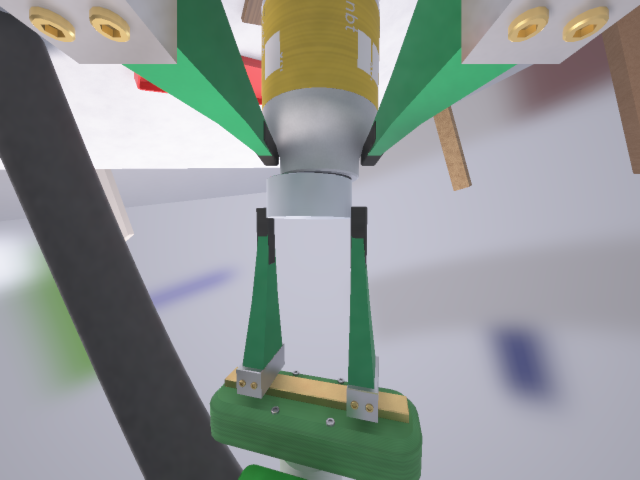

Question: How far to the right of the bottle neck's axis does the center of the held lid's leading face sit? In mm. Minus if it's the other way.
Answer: -5.9
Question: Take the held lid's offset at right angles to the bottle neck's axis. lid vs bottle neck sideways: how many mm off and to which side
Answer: 5.9 mm, left
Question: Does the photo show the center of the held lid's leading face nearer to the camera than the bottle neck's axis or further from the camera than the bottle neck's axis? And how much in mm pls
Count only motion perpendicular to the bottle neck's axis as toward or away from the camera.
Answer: Unclear from this view: probably between 6.0 mm nearer and 7.0 mm further. A closer look or another angle would help.
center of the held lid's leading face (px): (309, 182)
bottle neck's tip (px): (319, 179)
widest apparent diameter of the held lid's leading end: 85 px
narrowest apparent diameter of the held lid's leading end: 16 px
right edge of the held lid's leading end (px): (351, 182)
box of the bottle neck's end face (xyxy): [281, 170, 356, 185]
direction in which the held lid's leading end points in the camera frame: [0.01, -1.00, -0.06]
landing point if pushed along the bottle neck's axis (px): (309, 179)
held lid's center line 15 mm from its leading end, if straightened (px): (309, 206)
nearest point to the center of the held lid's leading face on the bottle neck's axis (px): (319, 181)
